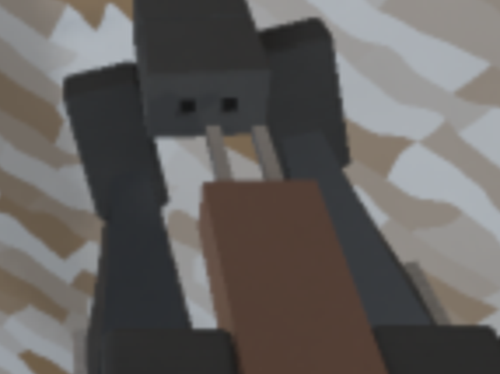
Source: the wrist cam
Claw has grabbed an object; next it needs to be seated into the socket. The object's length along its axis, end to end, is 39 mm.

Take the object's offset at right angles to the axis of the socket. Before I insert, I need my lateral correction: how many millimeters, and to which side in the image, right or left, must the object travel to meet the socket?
2.2 mm, left
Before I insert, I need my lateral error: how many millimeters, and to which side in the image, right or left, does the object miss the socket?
2.2 mm, right
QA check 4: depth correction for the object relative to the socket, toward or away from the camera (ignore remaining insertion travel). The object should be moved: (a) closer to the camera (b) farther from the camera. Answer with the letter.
b
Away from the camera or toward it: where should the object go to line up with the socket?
Away from it
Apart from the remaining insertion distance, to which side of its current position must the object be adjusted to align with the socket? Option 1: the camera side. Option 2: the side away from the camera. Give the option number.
2
